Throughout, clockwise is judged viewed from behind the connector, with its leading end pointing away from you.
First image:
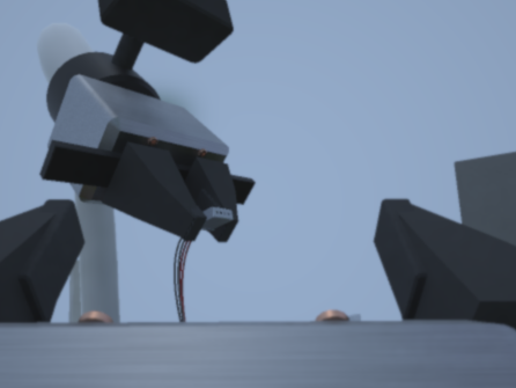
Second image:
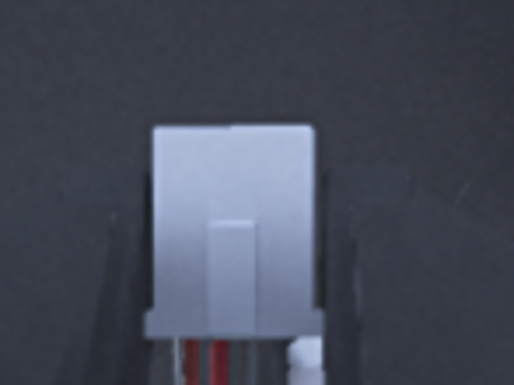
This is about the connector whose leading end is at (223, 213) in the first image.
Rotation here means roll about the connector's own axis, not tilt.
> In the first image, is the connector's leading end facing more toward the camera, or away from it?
Toward
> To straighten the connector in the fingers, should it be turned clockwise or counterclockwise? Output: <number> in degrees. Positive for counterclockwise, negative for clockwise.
-3
